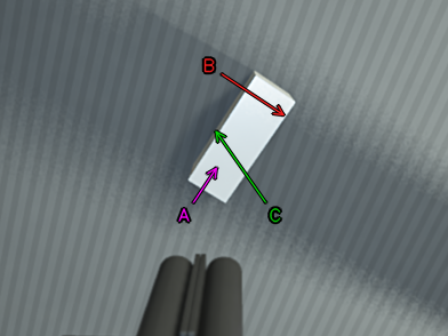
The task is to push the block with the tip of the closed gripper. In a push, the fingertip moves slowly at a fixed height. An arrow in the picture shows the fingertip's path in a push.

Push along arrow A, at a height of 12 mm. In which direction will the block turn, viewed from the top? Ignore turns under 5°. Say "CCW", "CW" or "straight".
straight
